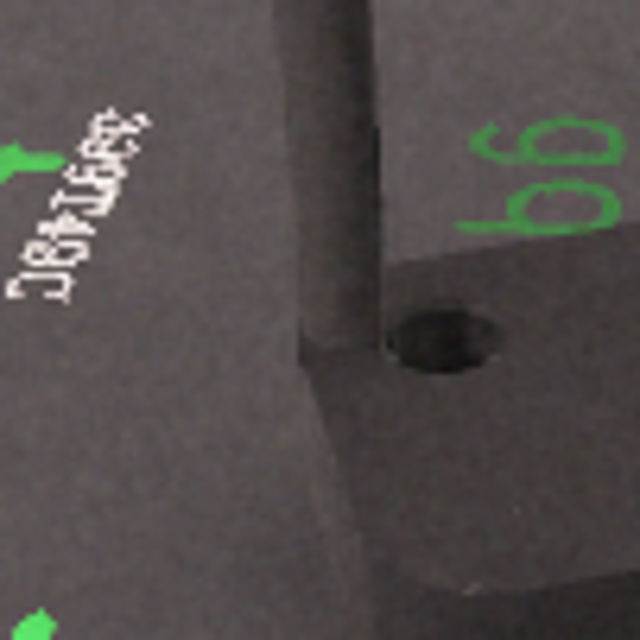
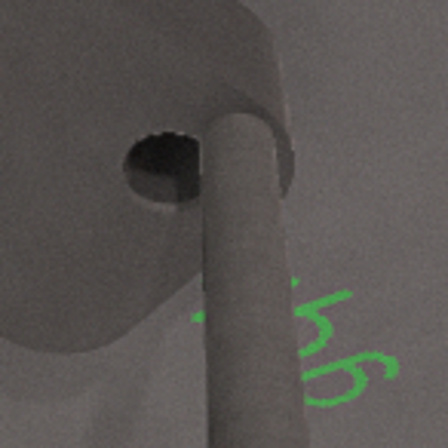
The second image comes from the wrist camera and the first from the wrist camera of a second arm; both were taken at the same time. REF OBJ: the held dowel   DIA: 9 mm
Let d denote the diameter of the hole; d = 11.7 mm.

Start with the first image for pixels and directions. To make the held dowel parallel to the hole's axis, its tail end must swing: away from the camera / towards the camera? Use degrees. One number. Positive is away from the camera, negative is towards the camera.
0
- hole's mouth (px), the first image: x=443, y=335
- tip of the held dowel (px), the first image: x=344, y=323
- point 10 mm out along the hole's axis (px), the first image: x=441, y=253
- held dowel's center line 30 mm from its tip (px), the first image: x=326, y=56
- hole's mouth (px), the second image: x=169, y=173
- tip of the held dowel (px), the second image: x=236, y=144
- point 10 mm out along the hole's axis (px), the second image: x=168, y=227
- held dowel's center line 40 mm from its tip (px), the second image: x=256, y=421
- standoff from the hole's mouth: 1.8 mm
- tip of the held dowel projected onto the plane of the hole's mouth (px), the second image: x=236, y=135
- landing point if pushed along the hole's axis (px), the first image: x=345, y=337
